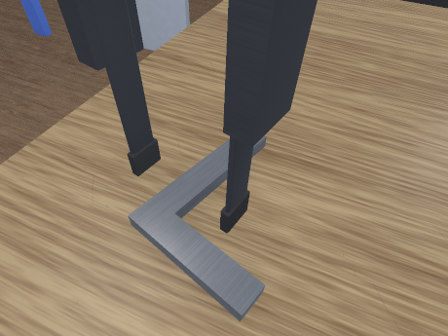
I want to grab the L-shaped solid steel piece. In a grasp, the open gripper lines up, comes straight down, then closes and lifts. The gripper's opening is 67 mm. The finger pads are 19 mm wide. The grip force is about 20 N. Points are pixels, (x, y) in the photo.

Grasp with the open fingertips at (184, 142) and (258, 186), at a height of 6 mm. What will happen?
It's held firmly, and lifts cleanly.
